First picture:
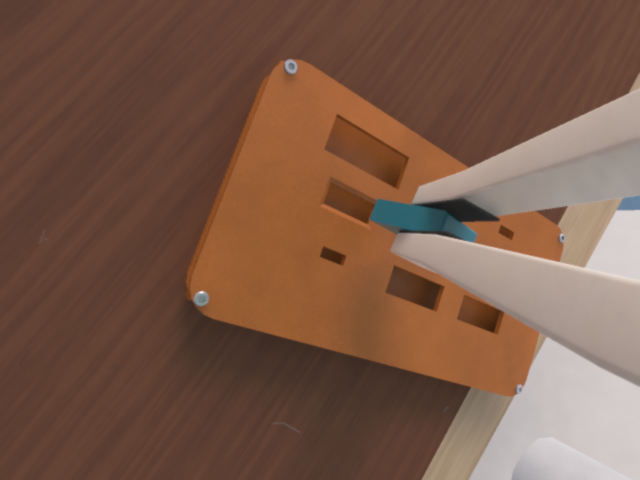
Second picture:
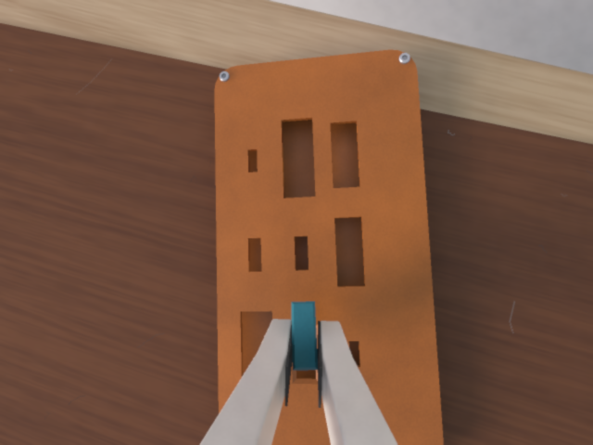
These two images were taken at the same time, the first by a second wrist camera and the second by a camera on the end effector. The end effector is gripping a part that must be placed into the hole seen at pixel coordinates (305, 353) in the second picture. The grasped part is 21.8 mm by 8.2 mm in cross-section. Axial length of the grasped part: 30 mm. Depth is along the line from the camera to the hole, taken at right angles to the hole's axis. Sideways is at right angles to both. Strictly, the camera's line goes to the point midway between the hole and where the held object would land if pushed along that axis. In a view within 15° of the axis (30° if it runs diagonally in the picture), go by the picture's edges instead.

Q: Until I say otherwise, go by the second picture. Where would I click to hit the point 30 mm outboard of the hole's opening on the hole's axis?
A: (296, 378)
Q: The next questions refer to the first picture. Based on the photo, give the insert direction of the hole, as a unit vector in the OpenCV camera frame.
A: [-0.44, -0.06, 0.90]
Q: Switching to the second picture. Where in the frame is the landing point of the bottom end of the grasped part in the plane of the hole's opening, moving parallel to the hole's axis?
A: (308, 330)
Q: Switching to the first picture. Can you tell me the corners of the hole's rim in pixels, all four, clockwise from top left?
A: (332, 182), (376, 204), (369, 224), (324, 203)
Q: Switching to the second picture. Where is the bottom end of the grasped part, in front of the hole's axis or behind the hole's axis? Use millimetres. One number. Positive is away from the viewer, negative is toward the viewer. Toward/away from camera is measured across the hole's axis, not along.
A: -10.4
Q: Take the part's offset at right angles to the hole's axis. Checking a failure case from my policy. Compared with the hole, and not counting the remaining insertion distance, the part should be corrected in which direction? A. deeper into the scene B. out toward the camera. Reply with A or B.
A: A
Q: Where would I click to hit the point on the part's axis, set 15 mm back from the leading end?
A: (305, 336)
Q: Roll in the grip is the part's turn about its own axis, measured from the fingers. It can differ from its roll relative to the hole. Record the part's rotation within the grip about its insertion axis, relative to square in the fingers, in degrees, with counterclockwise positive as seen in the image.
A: +4°
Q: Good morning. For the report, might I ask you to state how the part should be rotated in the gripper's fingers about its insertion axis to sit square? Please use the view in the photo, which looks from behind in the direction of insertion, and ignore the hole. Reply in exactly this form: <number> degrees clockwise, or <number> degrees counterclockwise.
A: 4 degrees clockwise
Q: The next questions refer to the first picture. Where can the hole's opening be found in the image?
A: (351, 204)
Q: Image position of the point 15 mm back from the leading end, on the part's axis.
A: (422, 226)
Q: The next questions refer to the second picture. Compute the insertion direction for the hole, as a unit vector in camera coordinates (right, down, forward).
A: [0.12, 0.09, 0.99]
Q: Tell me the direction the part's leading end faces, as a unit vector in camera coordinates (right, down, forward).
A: [0.05, 0.35, 0.94]
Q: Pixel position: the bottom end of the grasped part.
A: (306, 337)
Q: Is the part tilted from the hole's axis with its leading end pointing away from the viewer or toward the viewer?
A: Away
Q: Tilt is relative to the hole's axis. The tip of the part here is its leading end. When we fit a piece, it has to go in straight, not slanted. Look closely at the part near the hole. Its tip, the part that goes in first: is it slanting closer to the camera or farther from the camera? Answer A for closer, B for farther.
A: B
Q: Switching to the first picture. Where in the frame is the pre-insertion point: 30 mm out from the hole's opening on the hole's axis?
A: (399, 201)
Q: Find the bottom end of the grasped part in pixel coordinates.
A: (389, 218)
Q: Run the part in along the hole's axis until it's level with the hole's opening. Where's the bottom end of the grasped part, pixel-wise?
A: (369, 218)
